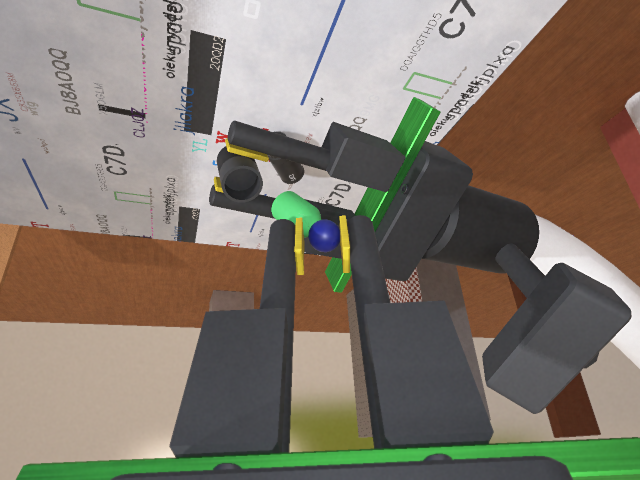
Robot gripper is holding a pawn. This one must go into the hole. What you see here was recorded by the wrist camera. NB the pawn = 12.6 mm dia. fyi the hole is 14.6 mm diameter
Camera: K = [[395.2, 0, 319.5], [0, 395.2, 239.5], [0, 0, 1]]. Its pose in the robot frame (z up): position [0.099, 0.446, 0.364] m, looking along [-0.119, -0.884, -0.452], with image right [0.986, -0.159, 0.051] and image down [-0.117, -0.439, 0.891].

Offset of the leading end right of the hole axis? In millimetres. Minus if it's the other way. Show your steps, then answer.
Leading end at (285, 205), hole at (242, 184)
Gap along the axis ≈ 20.5 mm
Pushed straight in, it lands at (274, 181)
Its miss has a component of 31.1 px right
Scale that way ≈ 2.38 px/mm
Offset = 31.1 / 2.38 = 13.1 mm
Answer: 13.1
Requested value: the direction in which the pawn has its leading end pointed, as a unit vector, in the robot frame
[-0.60, -0.29, -0.74]
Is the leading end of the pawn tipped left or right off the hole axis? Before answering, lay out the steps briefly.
Leading end at (285, 205)
30 mm back along its center line: (332, 241)
If it were straight, that would be at (305, 251)
The difference has a component of 29.4 px right
At about 3.0 px/mm, that's 29.4 / 3.0 = 9.8 mm
Its back end leans asin(9.8 / 30) = 19° that way, so its leading end points left
Answer: left
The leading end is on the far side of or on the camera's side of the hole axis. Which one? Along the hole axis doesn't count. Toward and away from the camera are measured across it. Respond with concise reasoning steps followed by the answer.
Leading end at (285, 205), hole at (242, 184)
Gap along the axis ≈ 20.5 mm
Pushed straight in, it lands at (274, 181)
Its miss has a component of 7.4 px away from the camera
Scale that way ≈ 2.12 px/mm
Offset = 7.4 / 2.12 = 3.5 mm
Answer: far side
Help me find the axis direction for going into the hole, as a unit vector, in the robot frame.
[-0.31, -0.39, -0.87]
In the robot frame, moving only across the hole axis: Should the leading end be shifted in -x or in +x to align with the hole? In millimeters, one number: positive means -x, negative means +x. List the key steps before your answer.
Move right ≈ -13.1 mm, along [0.95, -0.08, -0.30]
Move away from the camera ≈ -3.5 mm, along [0.04, -0.92, 0.39]
x: -13.1 × 0.95 + -3.5 × 0.04 = -12.6 mm
Answer: 12.6
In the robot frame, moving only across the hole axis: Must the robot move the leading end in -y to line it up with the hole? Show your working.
Move right ≈ -13.1 mm, along [0.95, -0.08, -0.30]
Move away from the camera ≈ -3.5 mm, along [0.04, -0.92, 0.39]
y: -13.1 × -0.08 + -3.5 × -0.92 = 4.3 mm
Answer: no
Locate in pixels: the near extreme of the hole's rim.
(236, 169)
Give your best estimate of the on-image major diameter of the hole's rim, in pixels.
35 px
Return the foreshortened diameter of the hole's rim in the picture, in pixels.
31 px
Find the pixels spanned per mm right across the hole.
2.4
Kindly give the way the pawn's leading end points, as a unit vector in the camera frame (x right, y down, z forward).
[-0.59, -0.46, 0.67]
